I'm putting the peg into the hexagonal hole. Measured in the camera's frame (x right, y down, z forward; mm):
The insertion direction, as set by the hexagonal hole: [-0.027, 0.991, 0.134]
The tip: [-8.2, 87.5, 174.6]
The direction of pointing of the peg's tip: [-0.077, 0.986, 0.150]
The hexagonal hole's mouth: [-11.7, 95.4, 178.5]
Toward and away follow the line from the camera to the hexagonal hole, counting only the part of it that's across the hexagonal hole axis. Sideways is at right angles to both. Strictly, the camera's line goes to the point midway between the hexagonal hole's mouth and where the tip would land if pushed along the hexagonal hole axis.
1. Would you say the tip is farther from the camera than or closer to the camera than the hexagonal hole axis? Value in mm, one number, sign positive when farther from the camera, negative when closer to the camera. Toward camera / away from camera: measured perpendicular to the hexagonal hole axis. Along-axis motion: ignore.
-2.9
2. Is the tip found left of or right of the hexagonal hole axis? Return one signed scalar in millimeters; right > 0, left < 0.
3.1
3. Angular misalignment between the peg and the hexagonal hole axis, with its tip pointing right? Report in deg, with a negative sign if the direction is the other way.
-2.9
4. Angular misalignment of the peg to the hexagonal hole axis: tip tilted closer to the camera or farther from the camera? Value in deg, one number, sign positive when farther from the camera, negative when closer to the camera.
1.0
